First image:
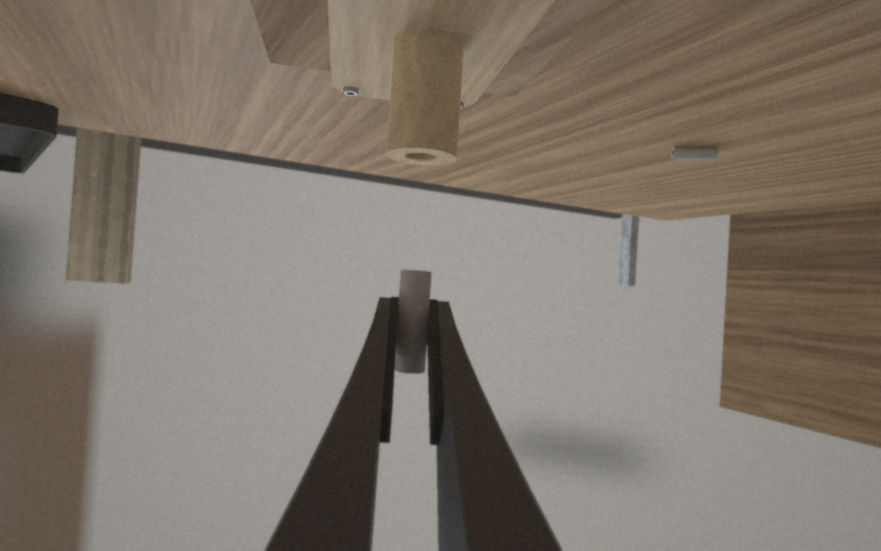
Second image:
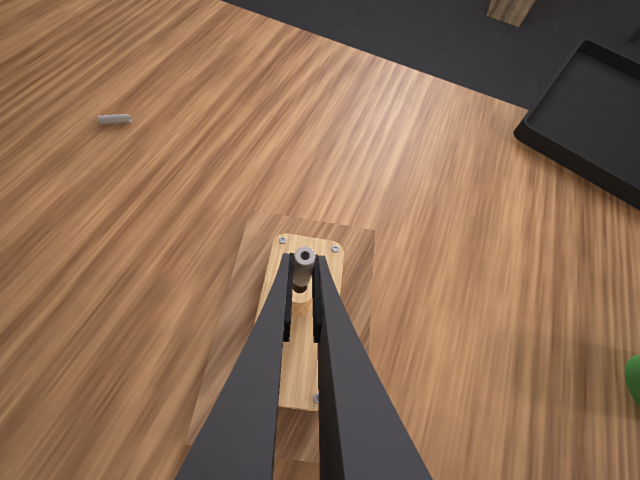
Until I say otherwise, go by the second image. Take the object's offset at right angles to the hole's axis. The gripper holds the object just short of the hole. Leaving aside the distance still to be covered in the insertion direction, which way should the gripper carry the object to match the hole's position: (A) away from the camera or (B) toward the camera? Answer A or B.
A
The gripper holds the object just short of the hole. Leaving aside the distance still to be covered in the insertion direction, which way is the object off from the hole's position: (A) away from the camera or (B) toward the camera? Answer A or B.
B
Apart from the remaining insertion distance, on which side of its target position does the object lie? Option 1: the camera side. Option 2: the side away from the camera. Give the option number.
1
